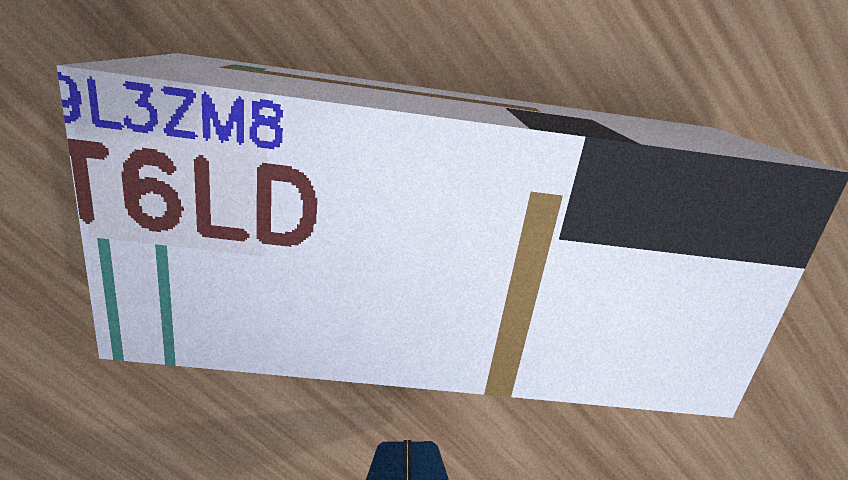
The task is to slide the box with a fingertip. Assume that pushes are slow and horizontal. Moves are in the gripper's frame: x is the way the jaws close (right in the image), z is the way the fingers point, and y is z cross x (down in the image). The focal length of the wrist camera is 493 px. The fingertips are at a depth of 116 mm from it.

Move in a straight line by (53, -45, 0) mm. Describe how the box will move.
It slides, and turns counterclockwise by about 15° (seen from above).
